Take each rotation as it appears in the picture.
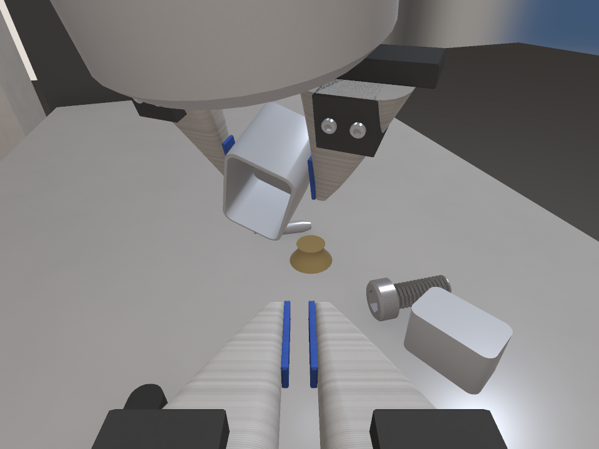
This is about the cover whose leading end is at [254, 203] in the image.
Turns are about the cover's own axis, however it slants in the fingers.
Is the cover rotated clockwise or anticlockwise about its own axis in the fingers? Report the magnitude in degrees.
Clockwise, 21°
